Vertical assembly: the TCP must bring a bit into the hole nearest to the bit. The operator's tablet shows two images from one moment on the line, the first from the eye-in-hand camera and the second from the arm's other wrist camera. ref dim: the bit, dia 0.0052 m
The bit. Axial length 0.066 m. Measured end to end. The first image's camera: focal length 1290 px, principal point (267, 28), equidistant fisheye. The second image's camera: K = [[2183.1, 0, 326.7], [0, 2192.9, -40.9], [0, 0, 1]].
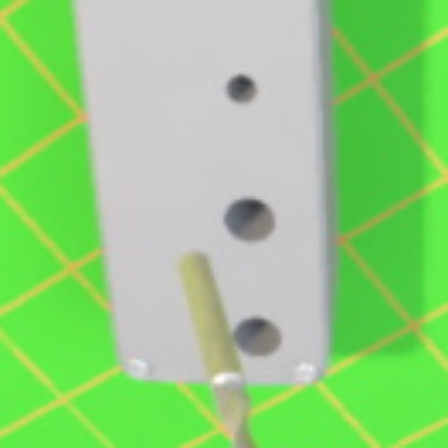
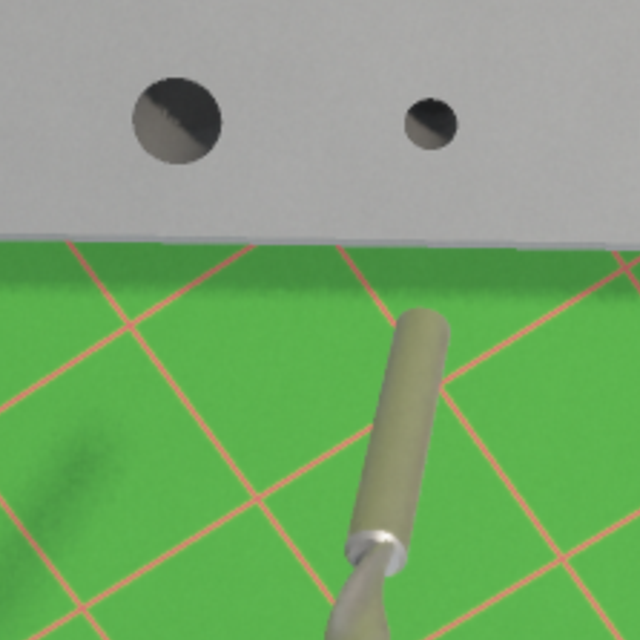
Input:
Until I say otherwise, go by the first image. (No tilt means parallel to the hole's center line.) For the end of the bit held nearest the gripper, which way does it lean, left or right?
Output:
right
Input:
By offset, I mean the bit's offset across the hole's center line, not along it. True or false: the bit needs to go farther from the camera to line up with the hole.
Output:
True
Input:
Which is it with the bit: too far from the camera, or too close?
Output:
Too close to the camera, 0.8 mm.
